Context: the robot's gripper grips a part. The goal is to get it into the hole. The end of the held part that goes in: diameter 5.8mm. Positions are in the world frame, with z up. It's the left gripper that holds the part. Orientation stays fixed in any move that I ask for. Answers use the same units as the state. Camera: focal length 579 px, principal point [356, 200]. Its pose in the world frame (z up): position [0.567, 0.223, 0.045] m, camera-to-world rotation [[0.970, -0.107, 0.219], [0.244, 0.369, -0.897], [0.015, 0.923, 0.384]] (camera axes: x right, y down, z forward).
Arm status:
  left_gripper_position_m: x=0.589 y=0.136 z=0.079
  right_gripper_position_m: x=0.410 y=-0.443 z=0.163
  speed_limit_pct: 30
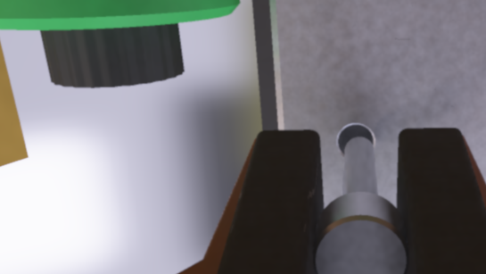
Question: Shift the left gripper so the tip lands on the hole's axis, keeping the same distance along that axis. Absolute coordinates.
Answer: x=0.588 y=0.136 z=0.078
